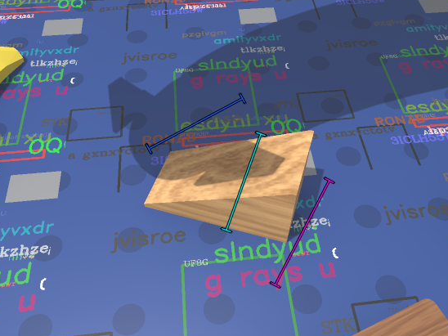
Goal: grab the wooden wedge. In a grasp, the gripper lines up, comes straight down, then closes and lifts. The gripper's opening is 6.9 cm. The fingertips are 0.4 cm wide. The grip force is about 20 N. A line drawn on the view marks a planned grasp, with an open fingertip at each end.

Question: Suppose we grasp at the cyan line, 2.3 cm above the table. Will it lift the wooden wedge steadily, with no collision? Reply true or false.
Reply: true
